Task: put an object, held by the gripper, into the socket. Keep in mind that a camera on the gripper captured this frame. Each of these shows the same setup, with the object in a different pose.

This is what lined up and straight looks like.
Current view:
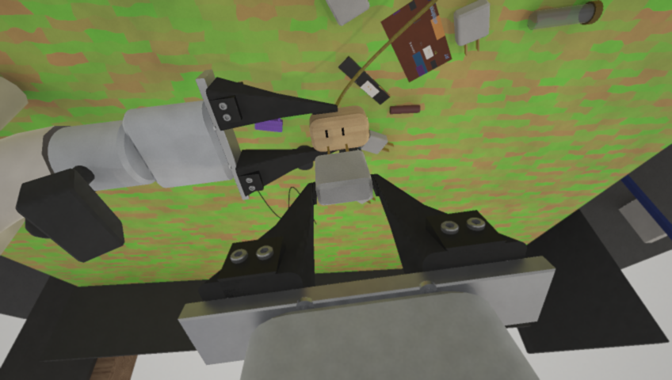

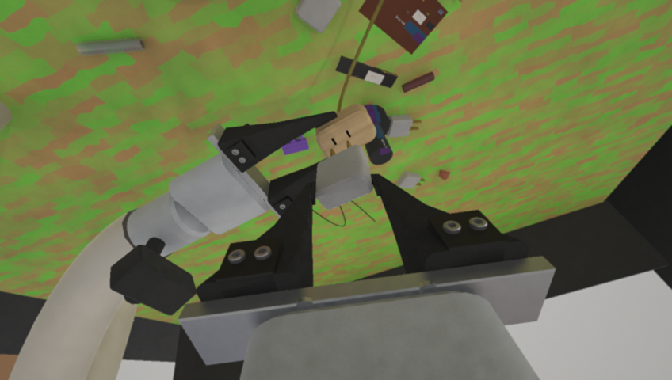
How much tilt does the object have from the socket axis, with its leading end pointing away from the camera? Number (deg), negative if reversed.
-1
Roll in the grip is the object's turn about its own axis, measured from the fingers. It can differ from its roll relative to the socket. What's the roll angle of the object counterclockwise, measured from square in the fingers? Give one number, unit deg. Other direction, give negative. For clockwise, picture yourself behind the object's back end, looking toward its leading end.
23
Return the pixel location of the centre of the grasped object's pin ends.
[341, 147]
